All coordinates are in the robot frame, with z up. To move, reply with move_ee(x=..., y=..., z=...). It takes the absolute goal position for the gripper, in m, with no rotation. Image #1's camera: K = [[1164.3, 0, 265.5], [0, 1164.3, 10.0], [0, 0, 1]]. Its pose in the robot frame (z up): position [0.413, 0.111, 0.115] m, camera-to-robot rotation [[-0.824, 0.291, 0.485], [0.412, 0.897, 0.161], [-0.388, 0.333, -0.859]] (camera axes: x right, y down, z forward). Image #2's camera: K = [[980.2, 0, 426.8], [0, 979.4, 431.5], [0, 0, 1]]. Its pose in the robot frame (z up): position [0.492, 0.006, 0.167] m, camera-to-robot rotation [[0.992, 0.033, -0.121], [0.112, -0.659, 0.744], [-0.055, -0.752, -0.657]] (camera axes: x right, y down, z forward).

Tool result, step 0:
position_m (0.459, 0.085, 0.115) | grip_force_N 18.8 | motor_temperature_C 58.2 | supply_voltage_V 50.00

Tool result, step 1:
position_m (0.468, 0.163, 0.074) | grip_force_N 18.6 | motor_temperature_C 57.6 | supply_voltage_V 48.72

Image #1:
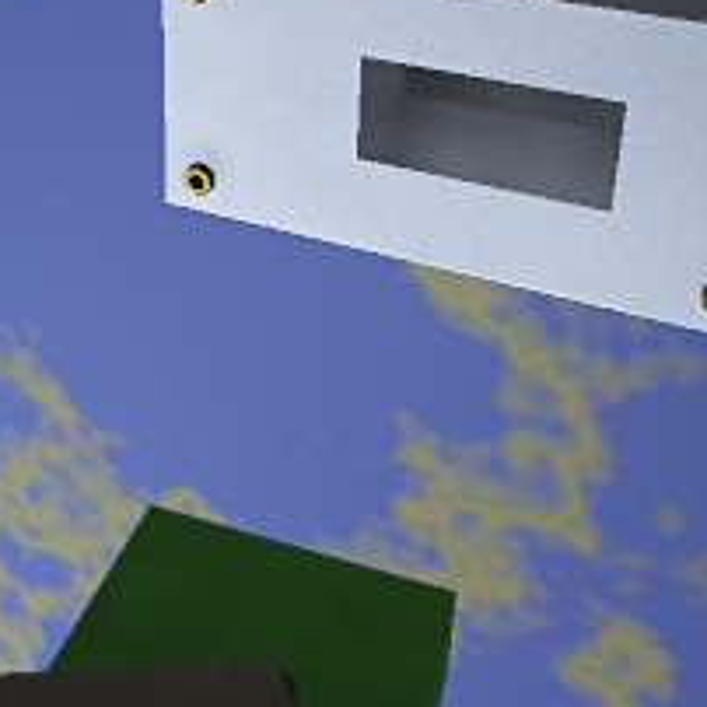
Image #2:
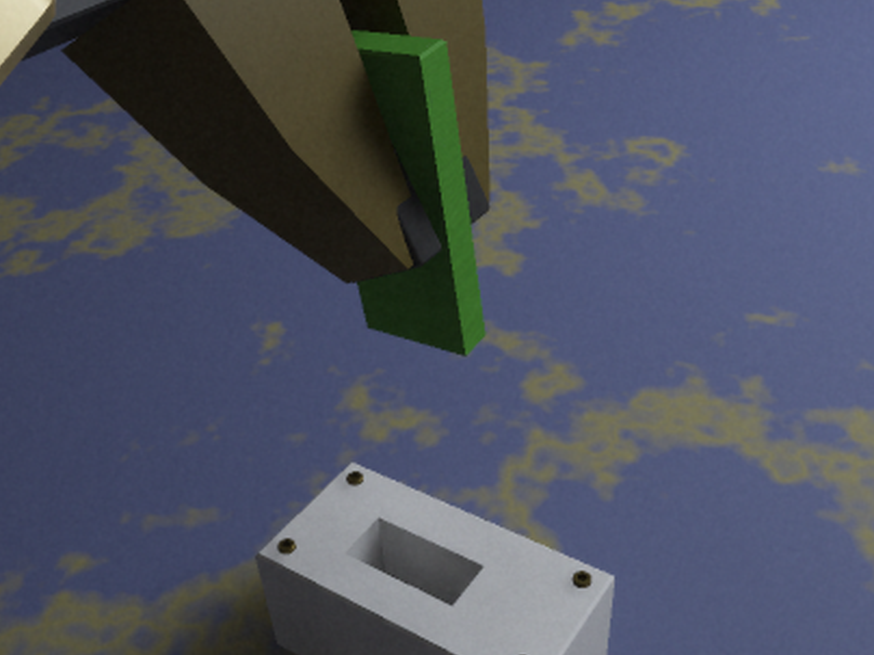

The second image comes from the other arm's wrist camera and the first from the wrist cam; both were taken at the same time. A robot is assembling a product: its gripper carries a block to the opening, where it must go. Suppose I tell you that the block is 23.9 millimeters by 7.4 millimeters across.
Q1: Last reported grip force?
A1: 18.6 N
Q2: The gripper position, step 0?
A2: (0.459, 0.085, 0.115)
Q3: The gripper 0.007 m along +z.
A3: move_ee(x=0.468, y=0.163, z=0.081)
